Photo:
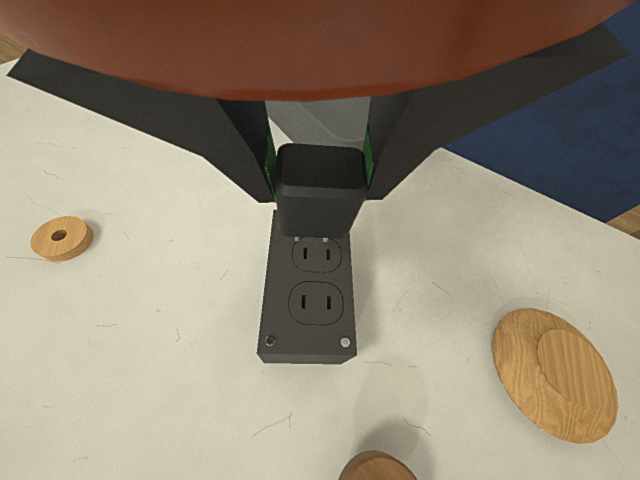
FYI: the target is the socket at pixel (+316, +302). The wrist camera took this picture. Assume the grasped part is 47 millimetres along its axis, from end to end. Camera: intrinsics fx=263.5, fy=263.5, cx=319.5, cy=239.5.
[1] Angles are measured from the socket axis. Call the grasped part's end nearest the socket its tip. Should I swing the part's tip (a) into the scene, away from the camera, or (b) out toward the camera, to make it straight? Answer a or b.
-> b
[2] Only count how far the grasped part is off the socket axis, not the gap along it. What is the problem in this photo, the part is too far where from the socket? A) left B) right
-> A
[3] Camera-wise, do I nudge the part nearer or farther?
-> nearer
